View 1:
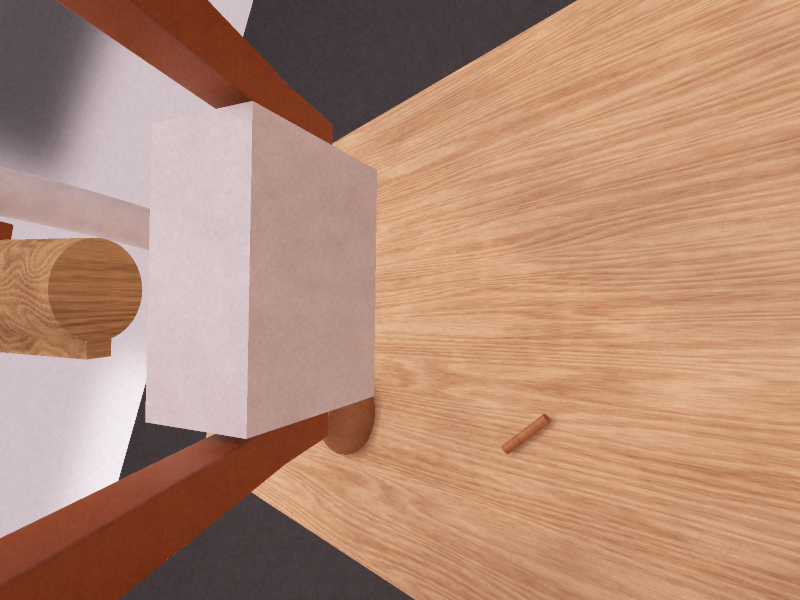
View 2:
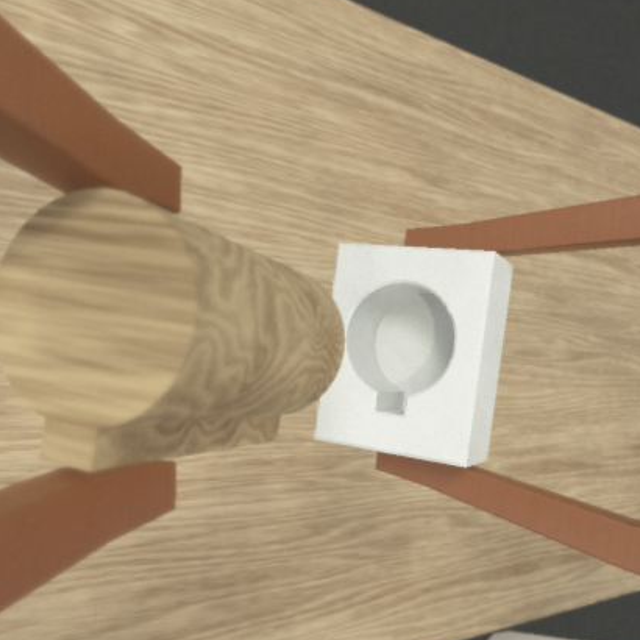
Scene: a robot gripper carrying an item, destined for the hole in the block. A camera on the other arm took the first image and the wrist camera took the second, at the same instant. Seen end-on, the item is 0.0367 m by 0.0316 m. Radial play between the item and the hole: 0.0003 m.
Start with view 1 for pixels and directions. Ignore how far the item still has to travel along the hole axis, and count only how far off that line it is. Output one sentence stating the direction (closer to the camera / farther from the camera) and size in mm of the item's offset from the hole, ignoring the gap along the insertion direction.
The item is 6.0 mm farther from the camera.
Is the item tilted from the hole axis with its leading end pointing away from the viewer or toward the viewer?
Away
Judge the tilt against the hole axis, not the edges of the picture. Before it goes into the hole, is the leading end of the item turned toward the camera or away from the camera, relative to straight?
away
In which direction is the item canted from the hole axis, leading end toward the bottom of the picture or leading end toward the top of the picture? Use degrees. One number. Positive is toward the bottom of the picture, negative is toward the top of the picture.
1
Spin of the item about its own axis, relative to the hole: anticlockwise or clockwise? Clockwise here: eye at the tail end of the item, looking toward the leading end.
Clockwise
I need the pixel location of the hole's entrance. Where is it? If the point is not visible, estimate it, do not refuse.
(233, 266)
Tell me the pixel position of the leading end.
(99, 289)
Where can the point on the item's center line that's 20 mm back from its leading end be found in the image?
(52, 288)
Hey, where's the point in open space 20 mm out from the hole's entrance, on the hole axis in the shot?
(175, 268)
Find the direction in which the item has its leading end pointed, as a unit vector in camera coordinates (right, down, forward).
[0.95, 0.02, -0.32]
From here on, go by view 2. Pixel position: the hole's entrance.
(397, 339)
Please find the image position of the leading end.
(274, 341)
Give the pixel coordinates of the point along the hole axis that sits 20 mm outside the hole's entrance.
(372, 334)
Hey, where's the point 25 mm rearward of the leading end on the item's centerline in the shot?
(224, 332)
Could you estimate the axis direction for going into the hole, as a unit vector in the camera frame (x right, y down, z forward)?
[0.45, 0.02, 0.89]
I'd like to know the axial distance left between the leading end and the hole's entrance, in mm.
60.2
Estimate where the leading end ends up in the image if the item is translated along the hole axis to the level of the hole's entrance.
(374, 354)
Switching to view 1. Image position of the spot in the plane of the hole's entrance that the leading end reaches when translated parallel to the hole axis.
(252, 288)
